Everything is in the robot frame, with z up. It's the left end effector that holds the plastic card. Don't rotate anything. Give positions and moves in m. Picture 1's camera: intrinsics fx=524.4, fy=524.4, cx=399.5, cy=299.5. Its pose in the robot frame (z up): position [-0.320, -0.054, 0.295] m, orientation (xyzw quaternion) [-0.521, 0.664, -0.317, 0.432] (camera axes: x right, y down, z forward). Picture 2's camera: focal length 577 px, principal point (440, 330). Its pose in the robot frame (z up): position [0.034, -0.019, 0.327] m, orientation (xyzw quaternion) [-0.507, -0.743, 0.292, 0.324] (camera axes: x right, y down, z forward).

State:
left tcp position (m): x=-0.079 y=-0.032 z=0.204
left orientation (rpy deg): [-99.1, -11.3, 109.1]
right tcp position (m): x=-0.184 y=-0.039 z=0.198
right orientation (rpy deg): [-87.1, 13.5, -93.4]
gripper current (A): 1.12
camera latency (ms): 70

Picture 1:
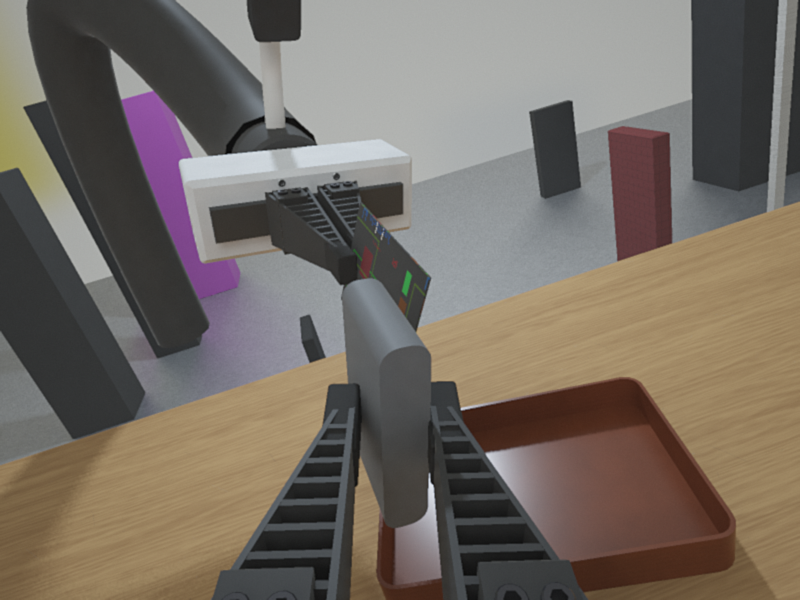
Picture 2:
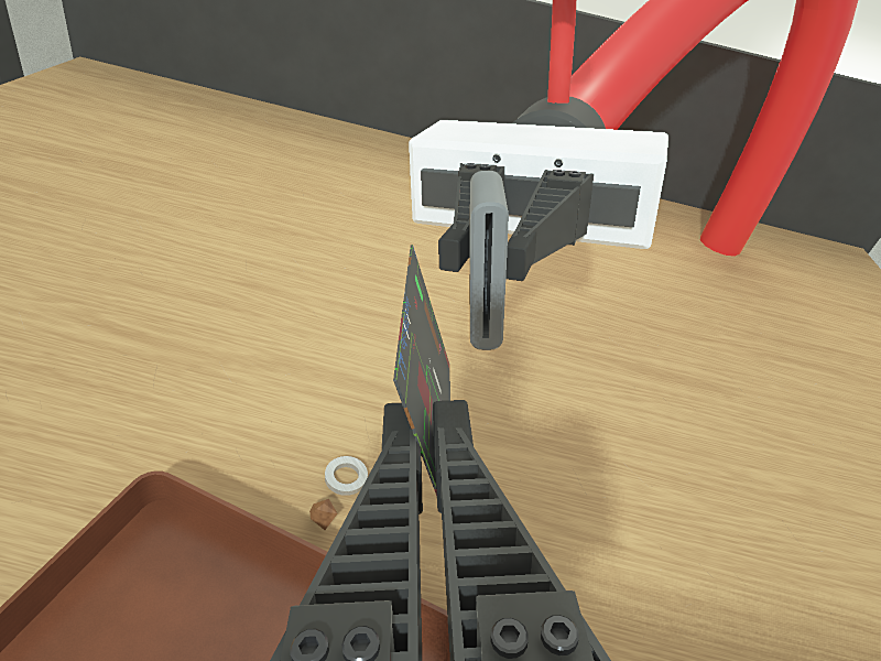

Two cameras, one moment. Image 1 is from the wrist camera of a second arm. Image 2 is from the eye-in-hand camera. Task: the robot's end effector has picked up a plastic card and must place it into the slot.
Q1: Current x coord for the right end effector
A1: -0.184
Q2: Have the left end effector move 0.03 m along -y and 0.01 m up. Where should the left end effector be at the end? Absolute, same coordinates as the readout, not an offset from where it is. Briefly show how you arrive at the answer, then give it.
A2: Now at x=-0.079 y=-0.032 z=0.204
Move by x=0.000 y=-0.030 z=0.010
x: -0.079 + 0.000 = -0.079
y: -0.032 - 0.030 = -0.062
z: 0.204 + 0.010 = 0.214
=> x=-0.079 y=-0.062 z=0.214
